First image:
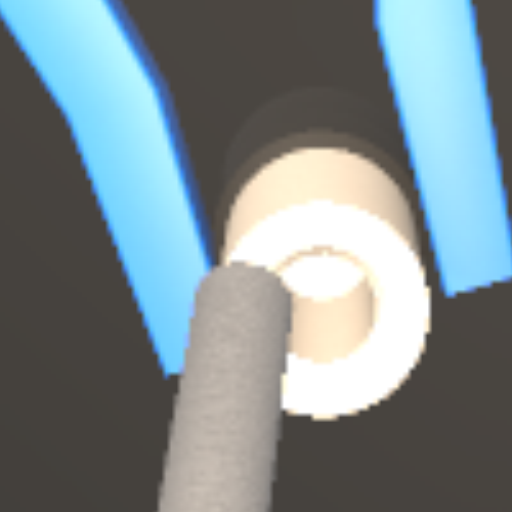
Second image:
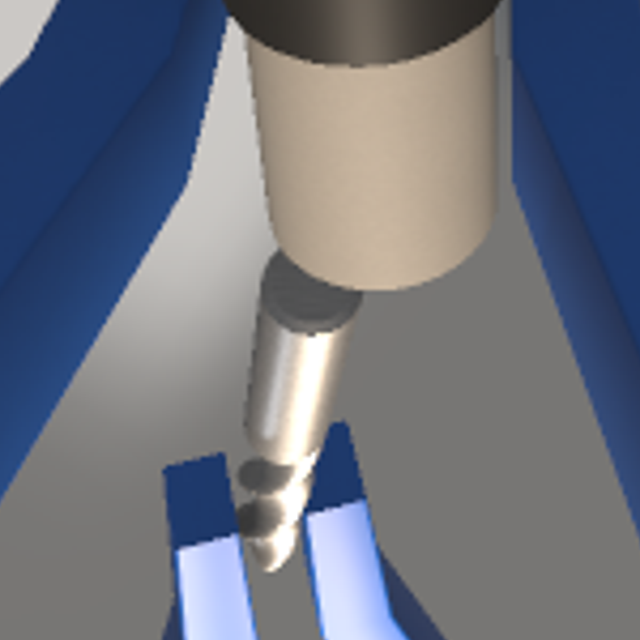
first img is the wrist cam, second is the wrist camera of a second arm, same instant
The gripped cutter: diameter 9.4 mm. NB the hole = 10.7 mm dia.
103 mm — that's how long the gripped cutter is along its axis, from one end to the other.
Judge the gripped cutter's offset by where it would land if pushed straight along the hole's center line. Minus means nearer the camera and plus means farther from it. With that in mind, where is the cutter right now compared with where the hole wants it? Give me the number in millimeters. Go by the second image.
-3.8 mm
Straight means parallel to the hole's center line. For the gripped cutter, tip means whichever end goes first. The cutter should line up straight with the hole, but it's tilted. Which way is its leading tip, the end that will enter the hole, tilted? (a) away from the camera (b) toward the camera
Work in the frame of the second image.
b
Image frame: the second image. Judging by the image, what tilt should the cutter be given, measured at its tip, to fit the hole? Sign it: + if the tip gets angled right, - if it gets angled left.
-7°
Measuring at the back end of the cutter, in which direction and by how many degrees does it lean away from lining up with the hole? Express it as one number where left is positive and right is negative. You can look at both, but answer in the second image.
+7°
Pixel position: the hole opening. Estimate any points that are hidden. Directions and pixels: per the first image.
[322, 312]
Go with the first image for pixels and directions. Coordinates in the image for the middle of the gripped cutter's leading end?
[244, 298]
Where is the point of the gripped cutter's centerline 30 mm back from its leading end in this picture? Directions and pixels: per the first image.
[214, 507]
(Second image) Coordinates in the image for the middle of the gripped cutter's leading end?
[313, 281]
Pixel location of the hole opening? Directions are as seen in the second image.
[383, 198]
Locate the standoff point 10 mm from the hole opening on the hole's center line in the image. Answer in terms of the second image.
[388, 269]
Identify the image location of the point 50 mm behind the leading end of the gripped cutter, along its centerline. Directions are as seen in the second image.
[284, 432]
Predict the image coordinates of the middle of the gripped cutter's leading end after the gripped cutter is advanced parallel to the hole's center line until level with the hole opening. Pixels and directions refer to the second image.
[308, 239]
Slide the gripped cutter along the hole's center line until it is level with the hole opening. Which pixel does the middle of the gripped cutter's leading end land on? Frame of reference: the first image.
[246, 283]
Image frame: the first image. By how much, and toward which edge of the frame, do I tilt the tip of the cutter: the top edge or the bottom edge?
21° toward the bottom edge
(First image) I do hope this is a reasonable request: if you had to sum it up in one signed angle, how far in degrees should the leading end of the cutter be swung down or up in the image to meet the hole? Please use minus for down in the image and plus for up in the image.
-21°
